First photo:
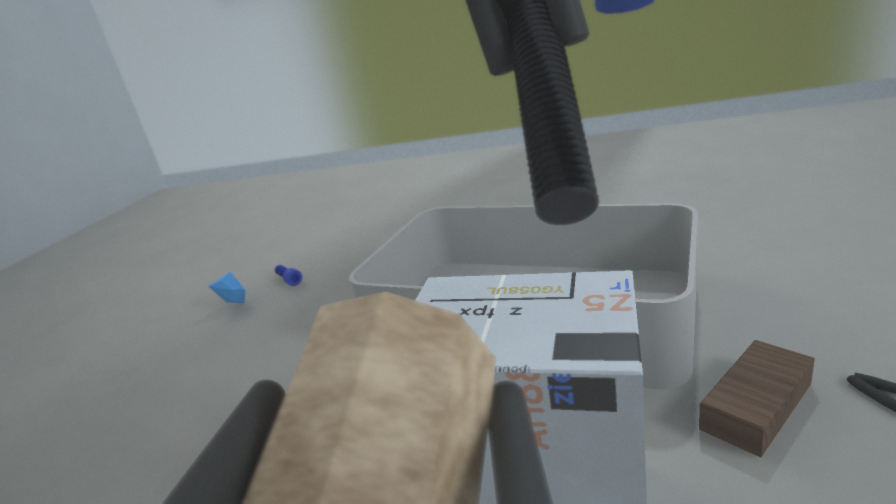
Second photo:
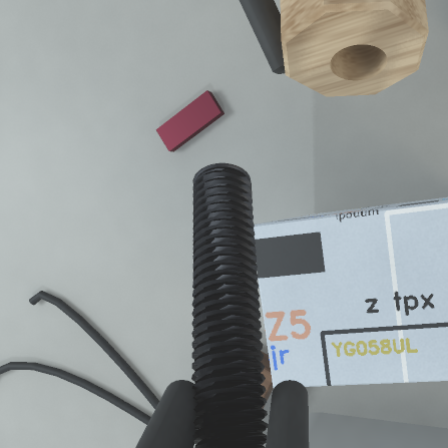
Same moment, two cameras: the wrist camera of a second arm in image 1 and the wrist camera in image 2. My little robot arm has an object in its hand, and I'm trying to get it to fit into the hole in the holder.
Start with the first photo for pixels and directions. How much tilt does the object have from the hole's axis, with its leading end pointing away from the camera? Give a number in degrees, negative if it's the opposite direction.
10
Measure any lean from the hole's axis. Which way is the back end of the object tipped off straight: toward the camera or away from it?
The back end is tipped toward the camera.
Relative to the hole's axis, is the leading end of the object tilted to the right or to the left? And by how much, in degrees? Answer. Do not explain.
right, 12°
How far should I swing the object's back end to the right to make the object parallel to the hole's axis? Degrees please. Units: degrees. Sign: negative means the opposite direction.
12
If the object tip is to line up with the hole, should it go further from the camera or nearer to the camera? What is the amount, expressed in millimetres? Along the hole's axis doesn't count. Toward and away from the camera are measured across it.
further, 14.6 mm
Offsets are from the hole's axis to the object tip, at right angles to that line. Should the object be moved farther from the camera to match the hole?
Yes
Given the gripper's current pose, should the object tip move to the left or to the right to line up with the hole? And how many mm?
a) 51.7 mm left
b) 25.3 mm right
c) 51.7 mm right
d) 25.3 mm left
d
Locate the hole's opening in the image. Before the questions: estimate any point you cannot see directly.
(403, 350)
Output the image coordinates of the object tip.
(567, 208)
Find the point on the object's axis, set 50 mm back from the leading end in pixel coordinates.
(534, 31)
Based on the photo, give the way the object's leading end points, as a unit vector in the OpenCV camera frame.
[0.04, 0.86, -0.51]
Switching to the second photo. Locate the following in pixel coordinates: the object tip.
(222, 180)
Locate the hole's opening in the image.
(358, 63)
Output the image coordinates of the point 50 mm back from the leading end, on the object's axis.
(230, 430)
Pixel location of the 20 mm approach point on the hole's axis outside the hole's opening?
(364, 146)
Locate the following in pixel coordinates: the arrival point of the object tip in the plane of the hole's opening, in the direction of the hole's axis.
(224, 71)
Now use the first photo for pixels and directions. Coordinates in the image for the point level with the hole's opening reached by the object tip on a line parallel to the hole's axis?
(564, 328)
